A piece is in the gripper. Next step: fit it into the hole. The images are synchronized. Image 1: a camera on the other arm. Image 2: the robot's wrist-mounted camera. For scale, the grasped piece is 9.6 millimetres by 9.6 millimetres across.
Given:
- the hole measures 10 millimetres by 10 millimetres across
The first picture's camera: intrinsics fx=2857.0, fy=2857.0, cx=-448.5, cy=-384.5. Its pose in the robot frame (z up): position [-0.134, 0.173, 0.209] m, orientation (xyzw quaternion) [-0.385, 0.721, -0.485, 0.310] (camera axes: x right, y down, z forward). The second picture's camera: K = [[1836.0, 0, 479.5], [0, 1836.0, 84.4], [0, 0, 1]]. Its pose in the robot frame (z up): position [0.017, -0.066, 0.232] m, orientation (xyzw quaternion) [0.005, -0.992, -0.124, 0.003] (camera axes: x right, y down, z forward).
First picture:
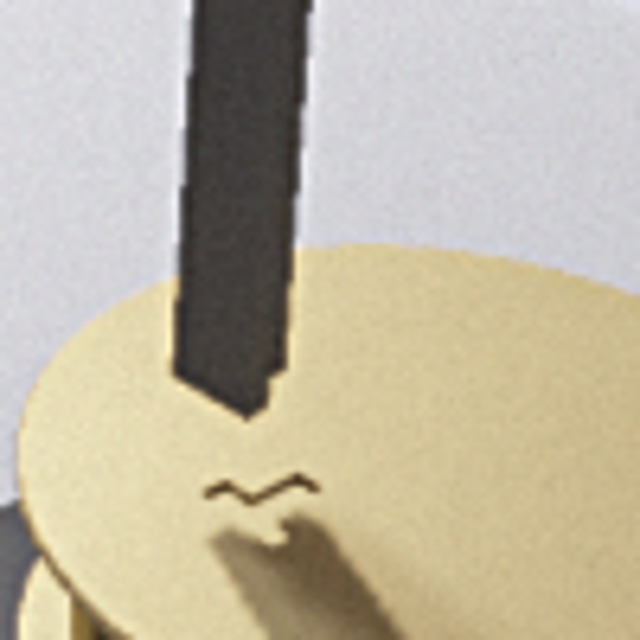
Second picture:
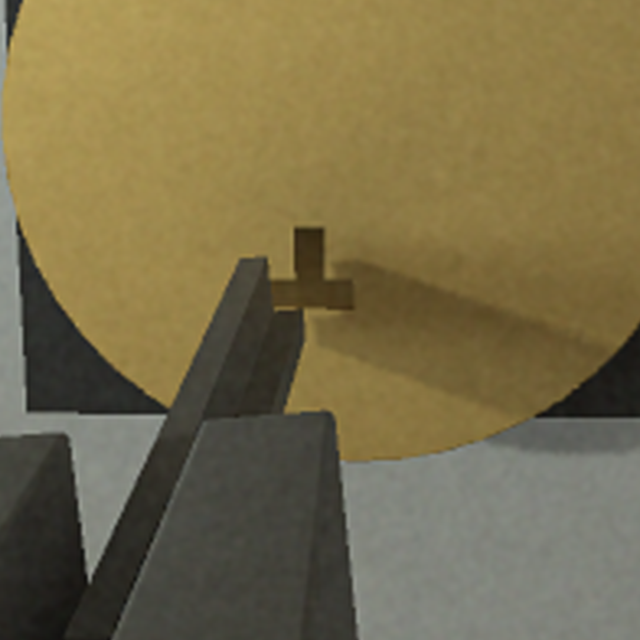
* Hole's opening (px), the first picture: [273, 499]
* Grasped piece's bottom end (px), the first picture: [241, 383]
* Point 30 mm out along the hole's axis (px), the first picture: [277, 229]
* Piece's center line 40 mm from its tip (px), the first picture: [265, 6]
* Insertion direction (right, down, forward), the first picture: [0.07, 0.94, 0.34]
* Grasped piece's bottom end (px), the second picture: [258, 298]
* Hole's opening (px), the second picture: [309, 268]
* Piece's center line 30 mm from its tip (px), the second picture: [221, 392]
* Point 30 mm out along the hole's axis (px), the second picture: [284, 371]
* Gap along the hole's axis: 10.4 mm
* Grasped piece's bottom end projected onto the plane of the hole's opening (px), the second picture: [268, 266]
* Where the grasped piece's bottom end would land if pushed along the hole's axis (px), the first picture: [240, 473]

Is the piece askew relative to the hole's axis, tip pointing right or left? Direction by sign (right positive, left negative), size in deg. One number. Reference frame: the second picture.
1

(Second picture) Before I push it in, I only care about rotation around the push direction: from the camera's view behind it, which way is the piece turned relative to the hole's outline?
Counterclockwise

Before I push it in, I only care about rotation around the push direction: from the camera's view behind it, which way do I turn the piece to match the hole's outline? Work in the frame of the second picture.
Clockwise

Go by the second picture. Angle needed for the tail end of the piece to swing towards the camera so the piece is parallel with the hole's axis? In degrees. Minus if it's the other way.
-4

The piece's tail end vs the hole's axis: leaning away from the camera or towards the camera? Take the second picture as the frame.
Towards

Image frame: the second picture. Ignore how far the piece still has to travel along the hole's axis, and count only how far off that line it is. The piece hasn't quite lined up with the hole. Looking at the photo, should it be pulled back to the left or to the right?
It should be pulled back to the right.
